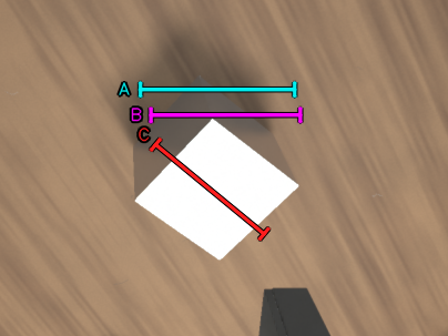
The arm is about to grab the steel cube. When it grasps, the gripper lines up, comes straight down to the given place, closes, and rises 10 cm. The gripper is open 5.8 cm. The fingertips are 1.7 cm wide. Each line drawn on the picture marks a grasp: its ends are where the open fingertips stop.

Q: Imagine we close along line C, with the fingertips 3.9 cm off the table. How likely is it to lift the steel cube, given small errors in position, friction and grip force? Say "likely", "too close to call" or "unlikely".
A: likely
